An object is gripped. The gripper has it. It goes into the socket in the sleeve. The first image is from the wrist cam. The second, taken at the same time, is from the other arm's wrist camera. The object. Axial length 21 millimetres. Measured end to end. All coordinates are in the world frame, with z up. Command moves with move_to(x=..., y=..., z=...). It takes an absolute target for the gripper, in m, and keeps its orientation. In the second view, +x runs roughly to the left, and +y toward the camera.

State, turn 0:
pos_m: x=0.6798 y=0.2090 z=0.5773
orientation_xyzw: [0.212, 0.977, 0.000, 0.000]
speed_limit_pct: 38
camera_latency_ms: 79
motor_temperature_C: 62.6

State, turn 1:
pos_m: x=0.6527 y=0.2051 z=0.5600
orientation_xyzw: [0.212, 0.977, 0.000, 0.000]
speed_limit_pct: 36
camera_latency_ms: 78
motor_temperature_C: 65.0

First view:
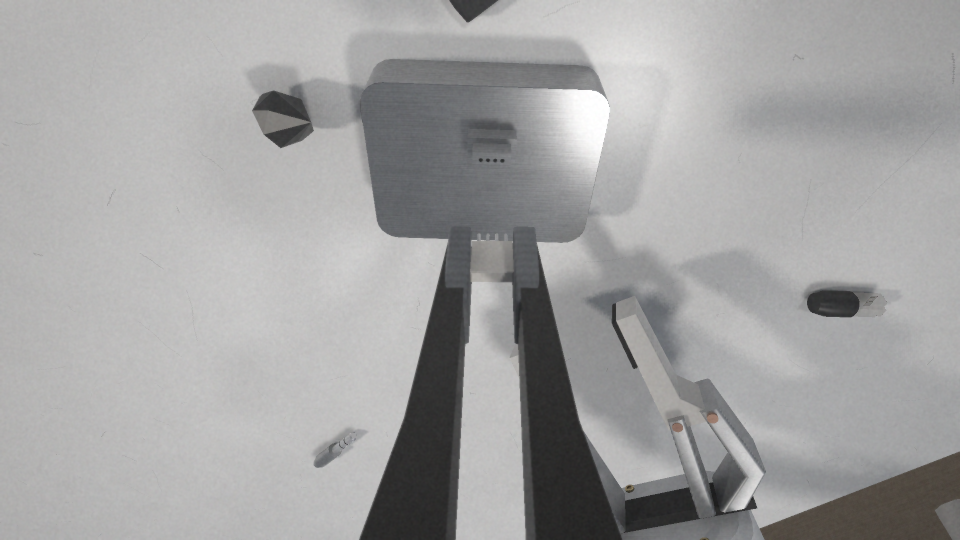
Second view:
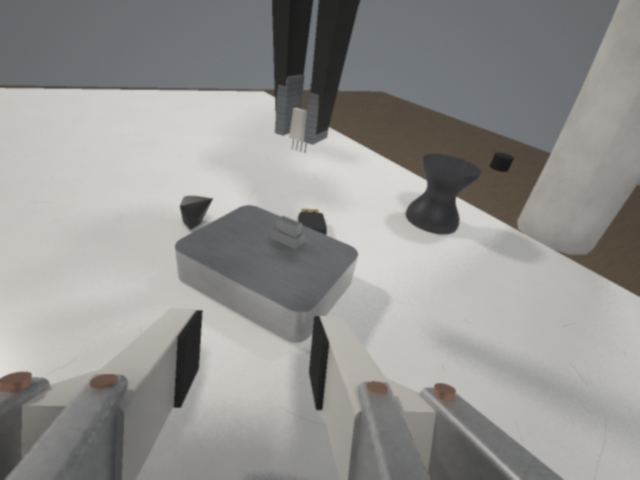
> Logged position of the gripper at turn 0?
x=0.6798 y=0.2090 z=0.5773
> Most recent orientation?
[0.212, 0.977, 0.000, 0.000]
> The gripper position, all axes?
x=0.6527 y=0.2051 z=0.5600
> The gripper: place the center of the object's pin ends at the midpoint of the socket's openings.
move_to(x=0.6534, y=0.2057, z=0.5174)
